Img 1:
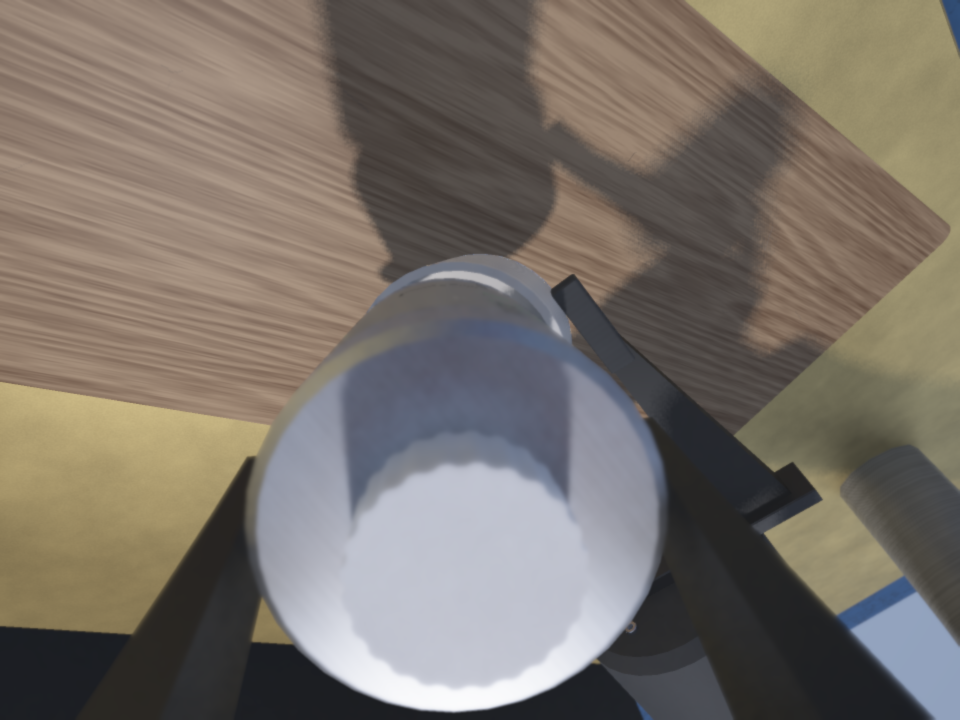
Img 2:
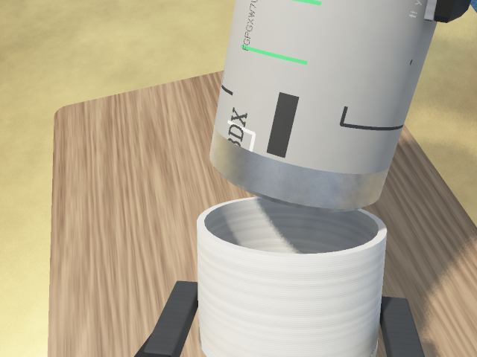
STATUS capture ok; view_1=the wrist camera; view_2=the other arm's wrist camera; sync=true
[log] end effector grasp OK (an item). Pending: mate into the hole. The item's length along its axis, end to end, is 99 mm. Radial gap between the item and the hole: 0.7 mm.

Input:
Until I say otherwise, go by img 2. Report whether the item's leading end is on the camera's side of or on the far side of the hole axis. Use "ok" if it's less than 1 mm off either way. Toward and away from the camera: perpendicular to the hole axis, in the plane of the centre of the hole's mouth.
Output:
ok

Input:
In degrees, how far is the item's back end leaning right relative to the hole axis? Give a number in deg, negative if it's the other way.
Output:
11

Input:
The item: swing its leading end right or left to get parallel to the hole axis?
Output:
Right

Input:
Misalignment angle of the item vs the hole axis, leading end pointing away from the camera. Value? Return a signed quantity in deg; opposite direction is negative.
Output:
7

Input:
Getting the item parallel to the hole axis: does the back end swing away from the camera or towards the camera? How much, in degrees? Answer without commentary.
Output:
Away, 7 degrees
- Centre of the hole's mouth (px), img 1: (458, 373)
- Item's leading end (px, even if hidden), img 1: (448, 386)
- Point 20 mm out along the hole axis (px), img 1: (443, 390)
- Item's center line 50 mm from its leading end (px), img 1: (454, 446)
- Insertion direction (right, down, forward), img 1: [0.16, -0.22, 0.96]
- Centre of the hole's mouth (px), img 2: (289, 220)
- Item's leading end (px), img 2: (293, 174)
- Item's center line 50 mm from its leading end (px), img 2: (329, 24)
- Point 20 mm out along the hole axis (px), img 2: (291, 164)
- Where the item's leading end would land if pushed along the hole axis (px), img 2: (291, 220)
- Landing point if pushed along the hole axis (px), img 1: (460, 372)

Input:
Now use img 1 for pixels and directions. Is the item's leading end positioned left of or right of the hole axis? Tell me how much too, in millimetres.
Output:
Right, 0.6 mm
